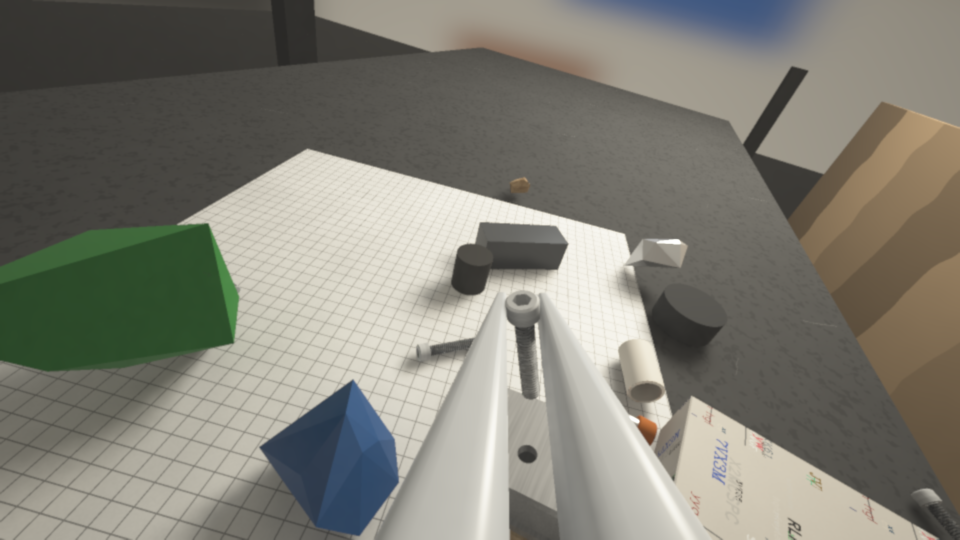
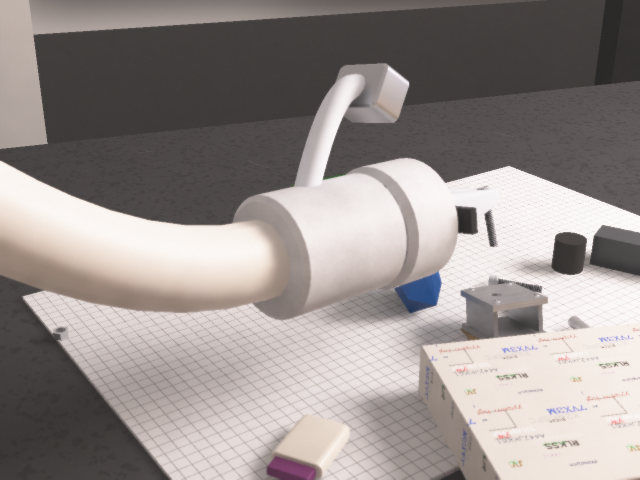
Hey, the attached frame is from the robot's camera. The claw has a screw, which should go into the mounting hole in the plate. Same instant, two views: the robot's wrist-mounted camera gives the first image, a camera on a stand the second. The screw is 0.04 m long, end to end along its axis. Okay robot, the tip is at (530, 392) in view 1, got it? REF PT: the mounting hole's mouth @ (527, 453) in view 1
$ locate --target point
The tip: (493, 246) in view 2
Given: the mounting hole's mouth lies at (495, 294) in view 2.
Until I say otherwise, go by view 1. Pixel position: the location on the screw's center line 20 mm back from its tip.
(526, 350)
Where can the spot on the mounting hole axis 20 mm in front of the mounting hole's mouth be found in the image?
(529, 418)
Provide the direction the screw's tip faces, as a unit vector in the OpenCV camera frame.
[0.13, 0.82, 0.56]
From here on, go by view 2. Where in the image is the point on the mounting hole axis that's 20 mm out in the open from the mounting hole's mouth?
(494, 265)
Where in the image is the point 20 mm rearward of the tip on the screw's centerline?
(488, 216)
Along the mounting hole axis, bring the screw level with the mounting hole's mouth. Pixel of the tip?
(495, 294)
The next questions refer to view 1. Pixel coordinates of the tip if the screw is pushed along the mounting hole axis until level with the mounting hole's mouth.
(526, 454)
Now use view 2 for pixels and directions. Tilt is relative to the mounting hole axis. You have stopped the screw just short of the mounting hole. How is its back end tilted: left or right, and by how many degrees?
Left, 7.6°
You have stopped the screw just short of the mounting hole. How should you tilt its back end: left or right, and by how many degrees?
Right, 7.6°
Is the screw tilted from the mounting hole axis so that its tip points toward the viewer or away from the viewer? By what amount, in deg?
0.4° toward
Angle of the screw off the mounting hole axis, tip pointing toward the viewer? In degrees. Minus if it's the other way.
0.4
